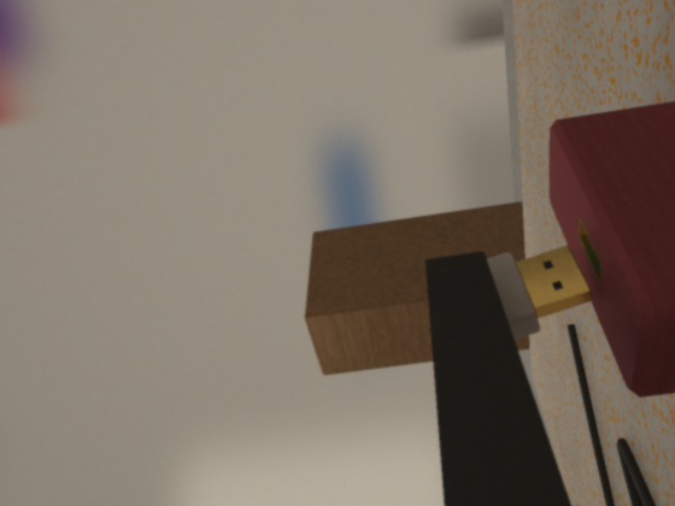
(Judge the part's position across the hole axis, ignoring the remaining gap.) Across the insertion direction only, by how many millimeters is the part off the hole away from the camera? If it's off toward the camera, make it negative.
+2.7 mm

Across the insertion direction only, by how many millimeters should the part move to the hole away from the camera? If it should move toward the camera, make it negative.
-2.7 mm

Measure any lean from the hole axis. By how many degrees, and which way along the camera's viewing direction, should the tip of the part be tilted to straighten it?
6° away from the camera

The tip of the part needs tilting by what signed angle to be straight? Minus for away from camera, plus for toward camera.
-6°

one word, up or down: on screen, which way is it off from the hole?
down

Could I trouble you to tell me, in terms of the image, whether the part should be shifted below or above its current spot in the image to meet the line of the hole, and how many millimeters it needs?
Above, 4.2 mm

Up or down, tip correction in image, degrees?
Down 11°
